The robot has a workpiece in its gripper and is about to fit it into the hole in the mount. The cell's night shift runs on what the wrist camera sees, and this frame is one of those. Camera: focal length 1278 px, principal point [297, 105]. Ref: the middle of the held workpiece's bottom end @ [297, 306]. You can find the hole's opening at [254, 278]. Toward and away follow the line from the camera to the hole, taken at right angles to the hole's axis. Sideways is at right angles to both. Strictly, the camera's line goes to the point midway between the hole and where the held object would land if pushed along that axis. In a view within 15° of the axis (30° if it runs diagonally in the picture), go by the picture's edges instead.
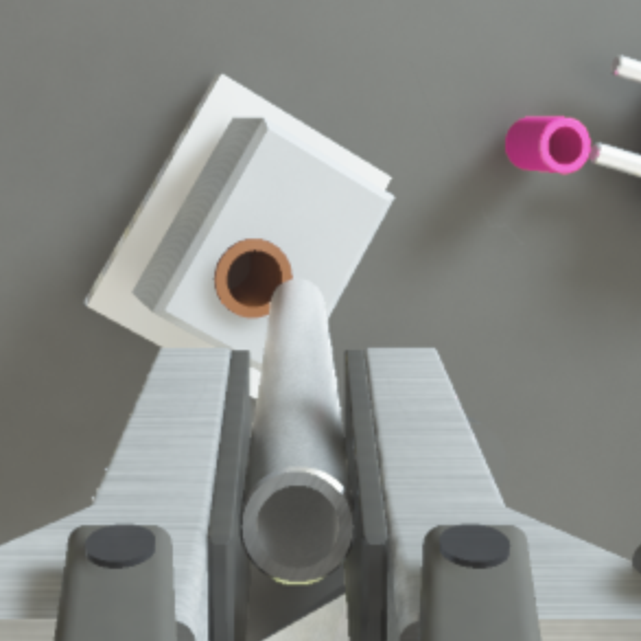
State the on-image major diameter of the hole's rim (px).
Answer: 58 px
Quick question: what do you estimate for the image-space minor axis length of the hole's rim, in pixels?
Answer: 55 px
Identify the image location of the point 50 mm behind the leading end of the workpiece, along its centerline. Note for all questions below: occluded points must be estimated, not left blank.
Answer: [297, 363]
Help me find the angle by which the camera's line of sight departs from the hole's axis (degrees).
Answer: 16 deg
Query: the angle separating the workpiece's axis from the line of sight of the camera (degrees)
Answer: 8 deg
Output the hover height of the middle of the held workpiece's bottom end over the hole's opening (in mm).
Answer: 9.1 mm
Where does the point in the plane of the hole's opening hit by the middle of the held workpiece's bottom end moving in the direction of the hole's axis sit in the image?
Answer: [283, 298]
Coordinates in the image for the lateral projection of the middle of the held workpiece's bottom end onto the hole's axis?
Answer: [267, 285]
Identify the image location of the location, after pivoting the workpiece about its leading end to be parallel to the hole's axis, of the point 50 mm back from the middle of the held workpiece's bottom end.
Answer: [402, 362]
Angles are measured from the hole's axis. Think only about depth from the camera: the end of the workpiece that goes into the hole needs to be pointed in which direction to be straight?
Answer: Toward the camera
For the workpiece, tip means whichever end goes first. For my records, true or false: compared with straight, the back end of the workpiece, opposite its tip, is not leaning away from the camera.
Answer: True
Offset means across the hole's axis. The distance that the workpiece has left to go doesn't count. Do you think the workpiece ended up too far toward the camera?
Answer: No
